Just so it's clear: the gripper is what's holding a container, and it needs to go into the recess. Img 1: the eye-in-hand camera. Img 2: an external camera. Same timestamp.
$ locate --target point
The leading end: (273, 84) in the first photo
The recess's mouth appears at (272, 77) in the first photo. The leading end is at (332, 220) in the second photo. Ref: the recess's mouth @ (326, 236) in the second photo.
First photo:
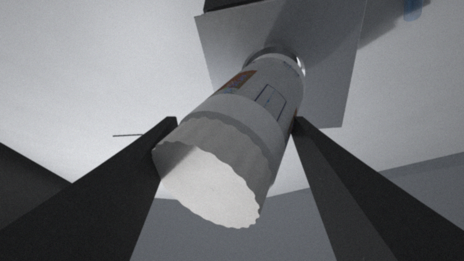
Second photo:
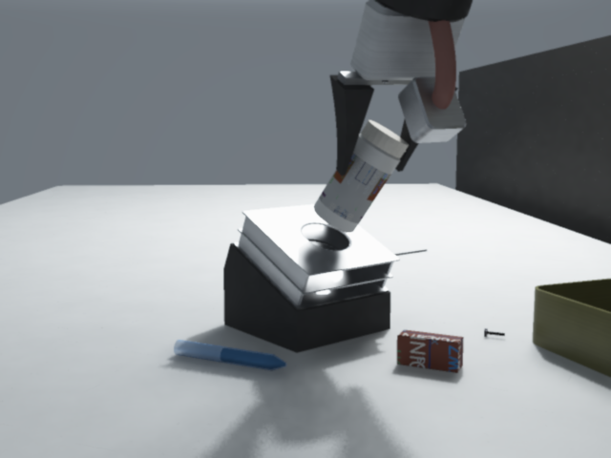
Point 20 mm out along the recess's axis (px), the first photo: (273, 89)
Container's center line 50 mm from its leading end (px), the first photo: (244, 126)
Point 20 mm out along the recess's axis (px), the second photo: (333, 215)
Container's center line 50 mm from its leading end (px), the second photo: (364, 170)
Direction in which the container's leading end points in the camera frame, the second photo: [-0.51, 0.82, 0.27]
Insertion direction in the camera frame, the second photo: [-0.26, 0.85, 0.45]
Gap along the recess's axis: 16.2 mm
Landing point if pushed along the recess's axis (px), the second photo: (327, 237)
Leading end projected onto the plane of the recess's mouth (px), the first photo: (272, 75)
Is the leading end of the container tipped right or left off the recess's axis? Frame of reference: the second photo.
Left
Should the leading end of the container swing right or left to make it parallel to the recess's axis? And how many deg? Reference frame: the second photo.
Right, 14°
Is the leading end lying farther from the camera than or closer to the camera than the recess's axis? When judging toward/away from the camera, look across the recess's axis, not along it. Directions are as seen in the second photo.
Closer
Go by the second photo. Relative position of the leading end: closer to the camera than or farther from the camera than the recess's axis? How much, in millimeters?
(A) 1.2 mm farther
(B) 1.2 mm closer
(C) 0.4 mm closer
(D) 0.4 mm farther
B
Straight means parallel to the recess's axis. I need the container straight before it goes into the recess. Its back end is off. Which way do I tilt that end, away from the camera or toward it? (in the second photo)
Toward the camera.
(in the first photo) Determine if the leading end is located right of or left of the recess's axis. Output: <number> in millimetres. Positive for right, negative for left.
0.5
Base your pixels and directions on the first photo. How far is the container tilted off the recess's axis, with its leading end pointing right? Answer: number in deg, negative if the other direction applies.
17
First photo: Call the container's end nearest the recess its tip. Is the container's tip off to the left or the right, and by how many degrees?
The right, 17°
